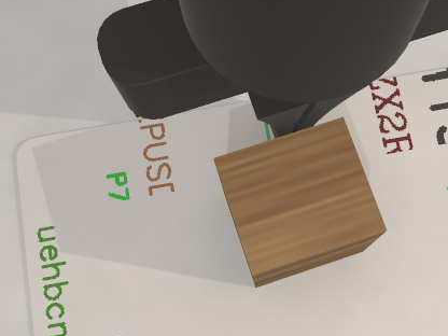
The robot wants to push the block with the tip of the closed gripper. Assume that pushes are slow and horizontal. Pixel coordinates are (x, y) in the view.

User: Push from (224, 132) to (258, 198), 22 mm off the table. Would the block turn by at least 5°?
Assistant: Yes
